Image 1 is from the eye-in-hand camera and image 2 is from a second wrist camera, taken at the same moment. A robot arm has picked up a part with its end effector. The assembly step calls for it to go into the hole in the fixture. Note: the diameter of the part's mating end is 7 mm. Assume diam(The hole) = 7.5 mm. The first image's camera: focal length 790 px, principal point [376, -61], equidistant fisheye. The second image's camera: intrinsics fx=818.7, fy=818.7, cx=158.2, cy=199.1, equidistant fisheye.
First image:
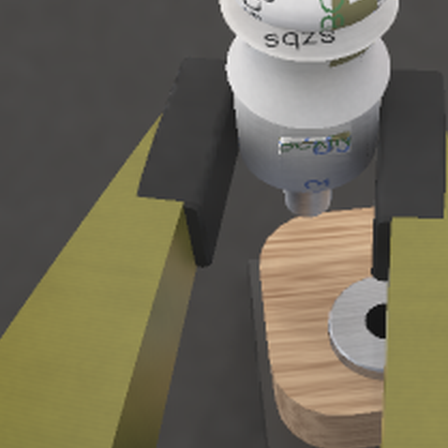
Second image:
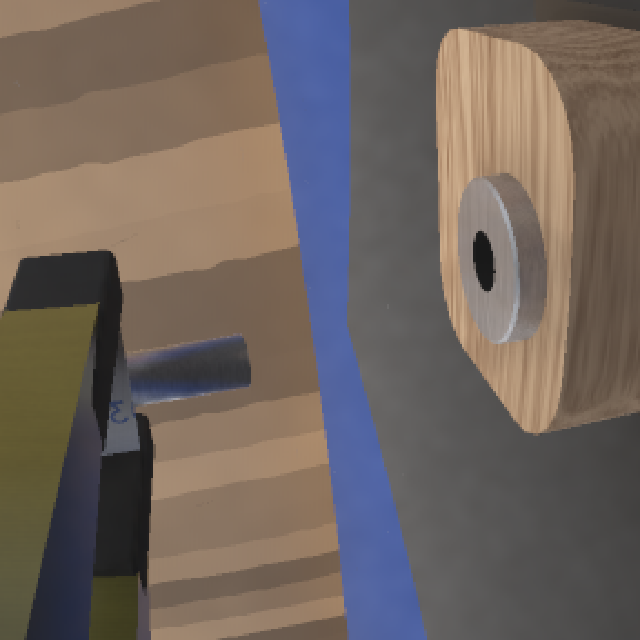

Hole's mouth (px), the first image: [386, 321]
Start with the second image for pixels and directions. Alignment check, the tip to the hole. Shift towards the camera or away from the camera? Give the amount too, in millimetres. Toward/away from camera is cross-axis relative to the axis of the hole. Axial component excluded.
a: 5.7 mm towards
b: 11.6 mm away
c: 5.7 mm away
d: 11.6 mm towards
d
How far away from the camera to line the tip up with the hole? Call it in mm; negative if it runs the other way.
-11.6
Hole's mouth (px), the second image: [483, 261]
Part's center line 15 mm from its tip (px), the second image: [130, 379]
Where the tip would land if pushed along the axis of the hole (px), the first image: [311, 297]
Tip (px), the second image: [245, 360]
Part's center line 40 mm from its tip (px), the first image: [309, 17]
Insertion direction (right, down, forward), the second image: [0.99, -0.12, -0.04]
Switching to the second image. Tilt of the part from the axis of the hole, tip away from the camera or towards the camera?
Away
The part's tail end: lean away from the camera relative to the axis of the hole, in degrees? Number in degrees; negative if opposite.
-7
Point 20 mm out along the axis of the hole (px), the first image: [392, 260]
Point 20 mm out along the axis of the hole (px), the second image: [323, 283]
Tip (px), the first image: [307, 198]
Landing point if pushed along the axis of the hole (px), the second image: [463, 329]
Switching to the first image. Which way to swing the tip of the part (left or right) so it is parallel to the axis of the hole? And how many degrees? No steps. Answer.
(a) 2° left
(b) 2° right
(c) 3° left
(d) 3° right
b
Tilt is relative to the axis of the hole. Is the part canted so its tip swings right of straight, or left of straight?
Left
